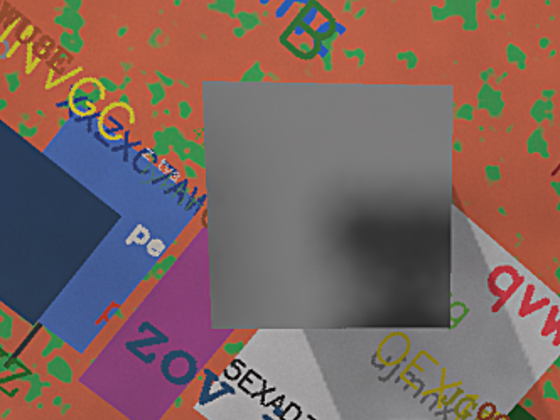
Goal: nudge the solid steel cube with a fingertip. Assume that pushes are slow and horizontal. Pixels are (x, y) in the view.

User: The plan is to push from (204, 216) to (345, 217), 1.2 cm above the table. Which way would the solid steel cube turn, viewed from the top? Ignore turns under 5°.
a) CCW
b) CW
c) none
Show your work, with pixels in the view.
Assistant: In the view, it goes mostly right.
The center of mass is at (349, 215). Projected to the push's height, it's at (355, 217).
The push's line passes through the center of mass.
Pushing right, through the center of mass, slides it with almost no turn.
Answer: c
